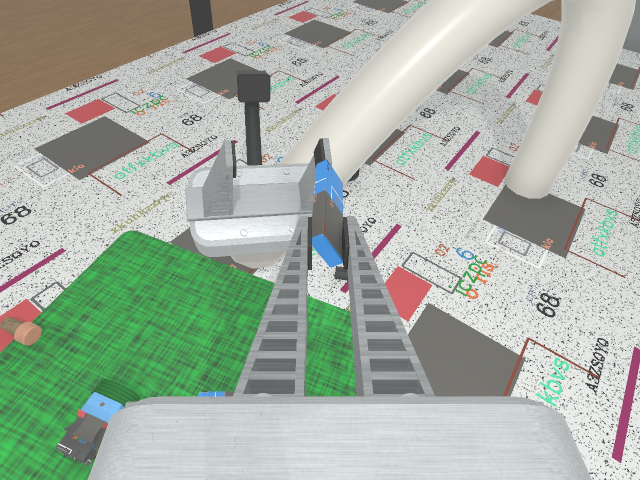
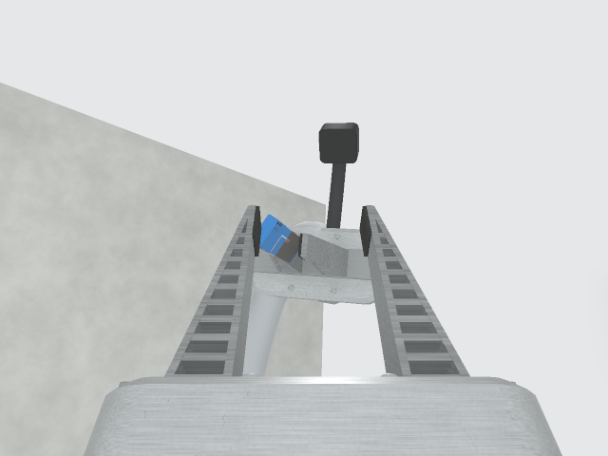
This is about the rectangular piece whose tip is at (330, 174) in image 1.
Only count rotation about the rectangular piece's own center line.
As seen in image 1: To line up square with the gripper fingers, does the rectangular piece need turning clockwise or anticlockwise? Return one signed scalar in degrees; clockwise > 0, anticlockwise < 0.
+30
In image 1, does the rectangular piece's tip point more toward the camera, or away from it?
Away
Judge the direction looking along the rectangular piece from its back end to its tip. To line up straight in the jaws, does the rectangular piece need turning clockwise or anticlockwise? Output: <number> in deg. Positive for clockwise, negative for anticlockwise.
+30
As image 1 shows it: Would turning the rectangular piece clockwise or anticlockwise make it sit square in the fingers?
Clockwise
